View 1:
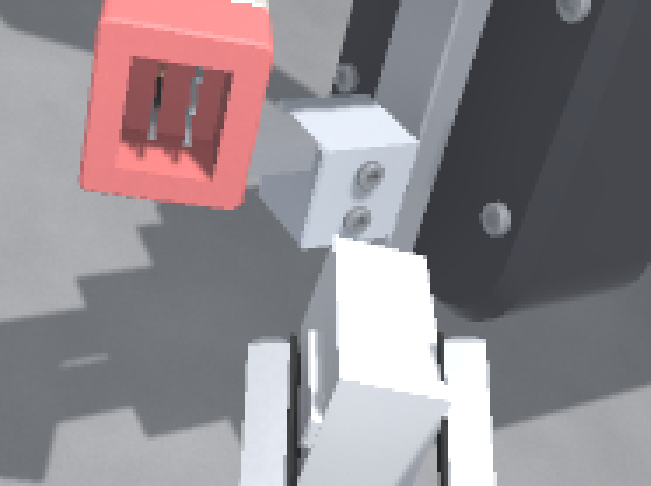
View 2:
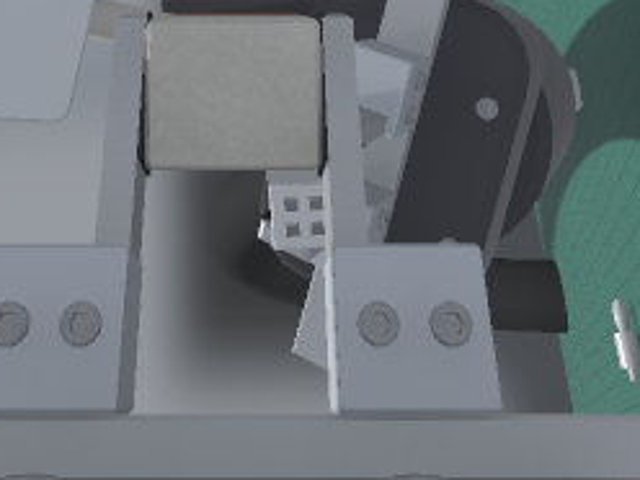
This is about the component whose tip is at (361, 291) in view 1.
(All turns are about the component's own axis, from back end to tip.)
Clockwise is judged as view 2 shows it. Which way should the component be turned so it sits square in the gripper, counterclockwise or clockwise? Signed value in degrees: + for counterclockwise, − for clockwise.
-18.9

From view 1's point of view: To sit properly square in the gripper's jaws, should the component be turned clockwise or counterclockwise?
Counterclockwise

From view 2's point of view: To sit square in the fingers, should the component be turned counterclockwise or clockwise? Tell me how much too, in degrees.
Clockwise, 18.9°
